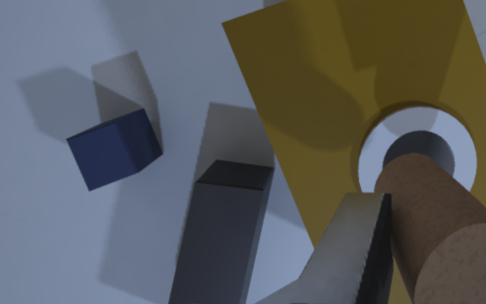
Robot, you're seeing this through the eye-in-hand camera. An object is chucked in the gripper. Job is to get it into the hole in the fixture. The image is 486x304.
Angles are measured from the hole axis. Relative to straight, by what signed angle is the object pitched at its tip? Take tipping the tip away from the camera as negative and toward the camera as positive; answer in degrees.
+8°
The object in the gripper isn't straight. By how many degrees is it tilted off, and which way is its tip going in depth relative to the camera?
8°, tip toward the camera
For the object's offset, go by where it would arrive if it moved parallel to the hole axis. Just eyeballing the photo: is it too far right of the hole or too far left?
It's too far left.
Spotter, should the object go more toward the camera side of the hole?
No
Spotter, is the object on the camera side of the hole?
Yes
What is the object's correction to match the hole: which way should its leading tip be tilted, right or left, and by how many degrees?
Right, 8 degrees
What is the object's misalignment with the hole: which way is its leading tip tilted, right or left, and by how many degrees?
Left, 8 degrees
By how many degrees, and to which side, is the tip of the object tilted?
8° to the left
